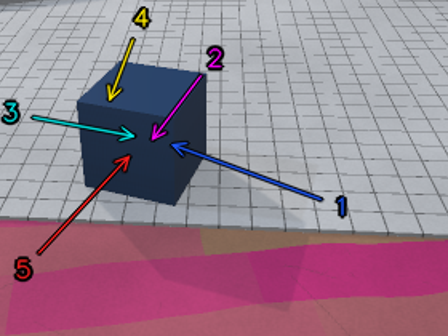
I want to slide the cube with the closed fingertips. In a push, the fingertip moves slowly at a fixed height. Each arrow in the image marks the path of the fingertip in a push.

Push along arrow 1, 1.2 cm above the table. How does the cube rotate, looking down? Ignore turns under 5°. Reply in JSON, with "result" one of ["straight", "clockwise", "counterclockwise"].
{"result": "straight"}
